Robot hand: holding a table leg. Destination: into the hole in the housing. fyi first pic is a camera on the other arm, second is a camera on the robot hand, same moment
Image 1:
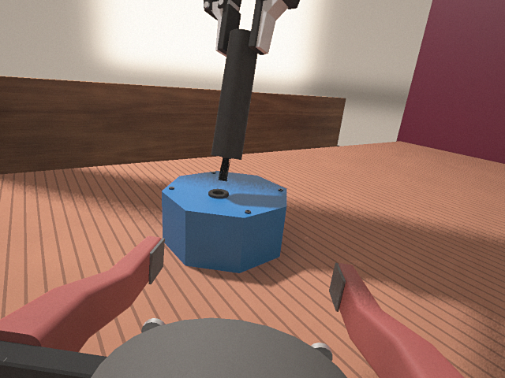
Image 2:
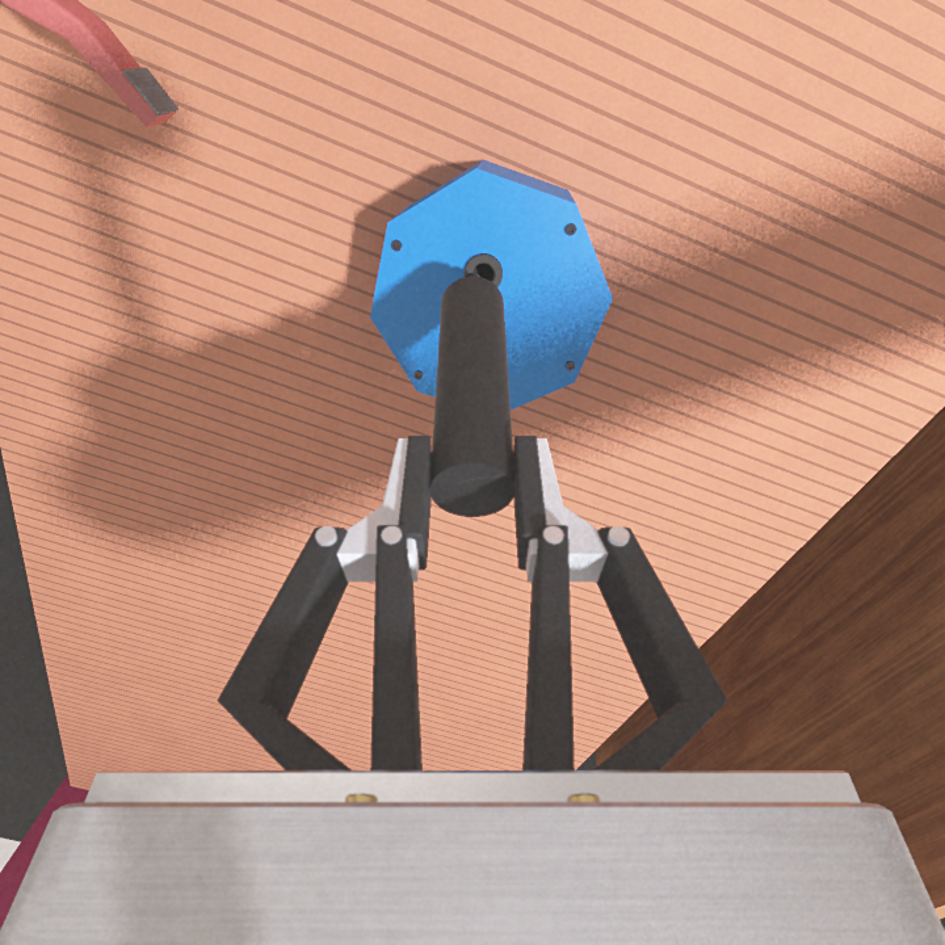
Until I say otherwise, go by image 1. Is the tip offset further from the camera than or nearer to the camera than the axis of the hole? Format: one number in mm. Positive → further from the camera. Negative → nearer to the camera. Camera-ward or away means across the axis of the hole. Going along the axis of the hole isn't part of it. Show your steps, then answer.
Image 1: tip at (222, 180), hole at (218, 192)
Image 2: tip at (472, 281), hole at (483, 275)
Let g be the gap along the axis, d the offset away from image 1's camera, and s the offset to the right in image 1
s ≈ 2.8 mm
In image 1 it looks 9.4 mm out along the axis: 0.93 g + 0.36 d = 9.4
In image 2 it looks -3.7 mm across the axis (right is positive): 0.79 d - 0.61 s = -3.7
Solving: g = 11.1 mm, d = -2.5 mm
=> -2.5

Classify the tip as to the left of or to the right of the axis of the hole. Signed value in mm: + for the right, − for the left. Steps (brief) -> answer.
Tip at (222, 180), hole at (218, 192)
Gap along the axis ≈ 11.1 mm
Pushed straight in, it lands at (222, 193)
Its miss has a component of 3.5 px to the right
Scale that way ≈ 1.24 px/mm
Offset = 3.5 / 1.24 = 2.8 mm
=> +2.8

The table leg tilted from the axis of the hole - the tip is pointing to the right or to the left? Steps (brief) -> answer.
Tip at (222, 180)
50 mm back along its center line: (232, 117)
If it were straight, that would be at (226, 116)
The difference has a component of 6.6 px to the right
At about 1.33 px/mm, that's 6.6 / 1.33 = 5.0 mm
Its tail end leans asin(5.0 / 50) = 6° that way, so its tip points to the left
=> left

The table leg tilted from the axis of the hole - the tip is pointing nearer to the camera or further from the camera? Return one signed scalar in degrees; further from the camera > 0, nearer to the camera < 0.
-14

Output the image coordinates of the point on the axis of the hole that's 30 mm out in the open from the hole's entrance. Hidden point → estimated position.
(220, 156)

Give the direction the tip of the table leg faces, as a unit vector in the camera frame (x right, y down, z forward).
[-0.16, 0.98, 0.10]

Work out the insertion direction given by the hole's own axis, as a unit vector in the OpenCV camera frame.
[-0.09, 0.93, 0.35]

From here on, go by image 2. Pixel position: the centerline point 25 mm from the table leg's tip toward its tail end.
(472, 315)

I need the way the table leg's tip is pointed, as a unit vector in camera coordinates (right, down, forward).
[0.00, -0.76, 0.66]

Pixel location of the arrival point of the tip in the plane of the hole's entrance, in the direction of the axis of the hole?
(474, 274)

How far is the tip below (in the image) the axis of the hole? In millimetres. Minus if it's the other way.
-0.2

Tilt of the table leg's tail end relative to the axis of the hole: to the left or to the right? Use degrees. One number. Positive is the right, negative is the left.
+4

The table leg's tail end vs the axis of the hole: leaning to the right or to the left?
right
